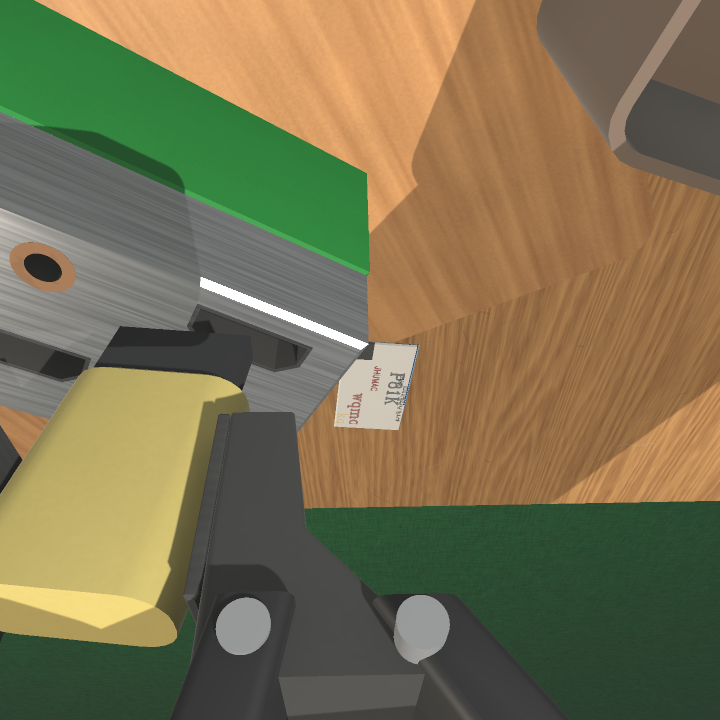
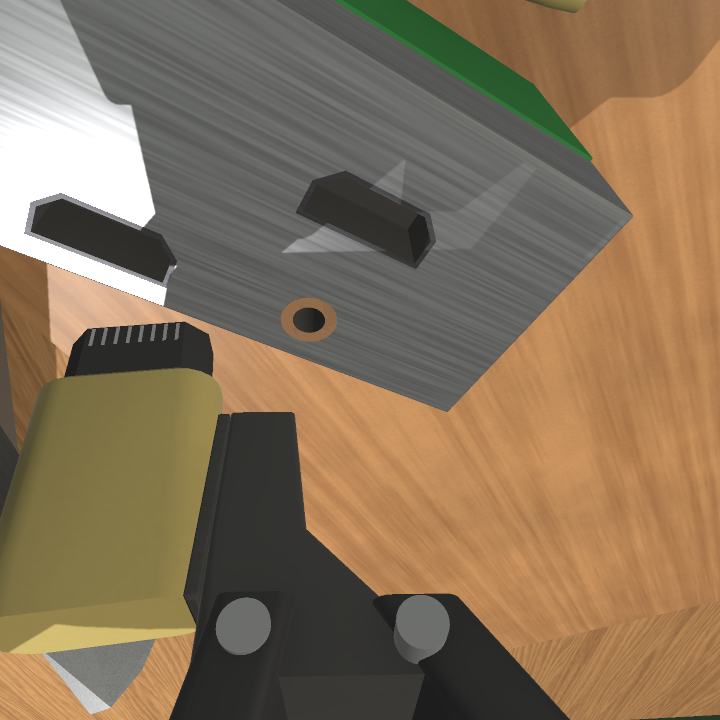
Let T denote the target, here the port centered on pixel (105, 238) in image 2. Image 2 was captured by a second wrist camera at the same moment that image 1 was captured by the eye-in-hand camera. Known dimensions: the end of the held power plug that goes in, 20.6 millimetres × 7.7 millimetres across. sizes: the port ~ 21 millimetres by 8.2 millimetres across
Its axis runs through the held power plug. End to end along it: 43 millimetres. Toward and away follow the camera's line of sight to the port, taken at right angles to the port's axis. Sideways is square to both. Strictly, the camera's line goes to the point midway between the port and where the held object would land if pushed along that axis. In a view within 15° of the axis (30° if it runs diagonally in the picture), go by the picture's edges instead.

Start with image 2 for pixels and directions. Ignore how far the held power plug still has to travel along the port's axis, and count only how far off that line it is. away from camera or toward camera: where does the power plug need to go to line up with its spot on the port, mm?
toward camera, 6 mm

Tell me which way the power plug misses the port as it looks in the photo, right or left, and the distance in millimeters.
Right, 11 millimeters

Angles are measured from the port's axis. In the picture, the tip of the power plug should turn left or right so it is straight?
right

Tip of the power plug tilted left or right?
Left

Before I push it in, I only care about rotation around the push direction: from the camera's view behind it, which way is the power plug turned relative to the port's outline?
Counterclockwise

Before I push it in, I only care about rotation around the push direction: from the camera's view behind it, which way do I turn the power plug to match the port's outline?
Clockwise

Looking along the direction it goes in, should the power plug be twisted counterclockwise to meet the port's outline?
No.
